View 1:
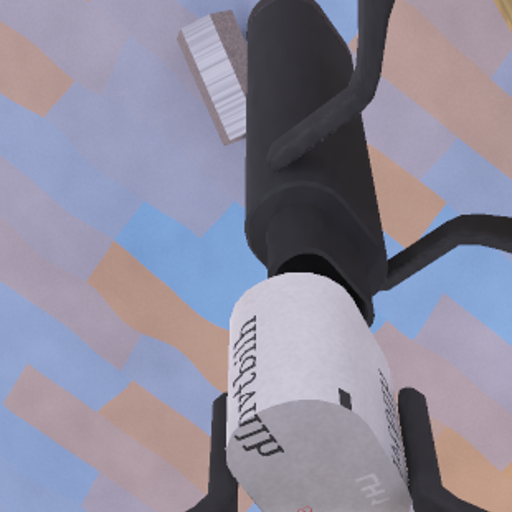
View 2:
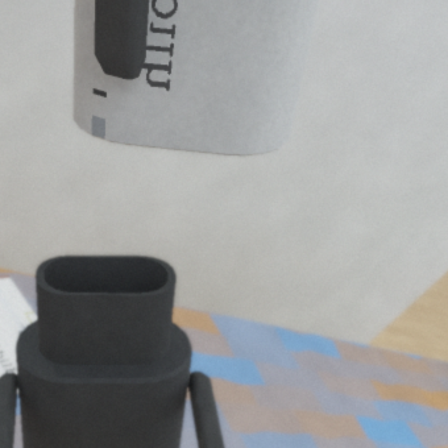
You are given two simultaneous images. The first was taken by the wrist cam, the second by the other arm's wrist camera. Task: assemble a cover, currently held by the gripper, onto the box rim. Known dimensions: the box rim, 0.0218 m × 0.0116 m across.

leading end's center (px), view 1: [312, 351]
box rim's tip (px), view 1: [322, 297]
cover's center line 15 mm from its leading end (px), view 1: [317, 424]
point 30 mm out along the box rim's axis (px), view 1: [333, 422]
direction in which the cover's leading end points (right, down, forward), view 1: [-0.06, -0.69, 0.72]
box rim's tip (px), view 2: [106, 274]
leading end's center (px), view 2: [181, 123]
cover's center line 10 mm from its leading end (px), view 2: [190, 40]
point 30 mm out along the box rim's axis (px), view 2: [111, 71]
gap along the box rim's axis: 24.7 mm
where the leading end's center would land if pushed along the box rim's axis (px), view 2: [166, 285]
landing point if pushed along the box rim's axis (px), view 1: [305, 252]
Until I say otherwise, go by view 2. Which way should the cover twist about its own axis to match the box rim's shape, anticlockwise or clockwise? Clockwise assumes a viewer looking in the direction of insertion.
anticlockwise
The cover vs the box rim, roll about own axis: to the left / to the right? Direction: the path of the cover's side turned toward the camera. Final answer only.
left
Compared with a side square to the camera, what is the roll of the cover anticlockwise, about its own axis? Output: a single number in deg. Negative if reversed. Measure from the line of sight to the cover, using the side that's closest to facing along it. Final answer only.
-1
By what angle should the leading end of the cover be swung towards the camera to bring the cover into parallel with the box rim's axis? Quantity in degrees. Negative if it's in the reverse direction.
1
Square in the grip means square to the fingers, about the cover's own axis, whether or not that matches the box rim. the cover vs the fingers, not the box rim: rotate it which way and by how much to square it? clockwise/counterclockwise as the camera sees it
clockwise, 26°
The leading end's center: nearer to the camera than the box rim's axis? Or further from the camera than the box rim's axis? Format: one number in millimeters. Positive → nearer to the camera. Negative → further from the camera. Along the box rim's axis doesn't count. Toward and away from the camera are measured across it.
2.2
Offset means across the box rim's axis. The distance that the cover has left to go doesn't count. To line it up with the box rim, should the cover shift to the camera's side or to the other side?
the other side
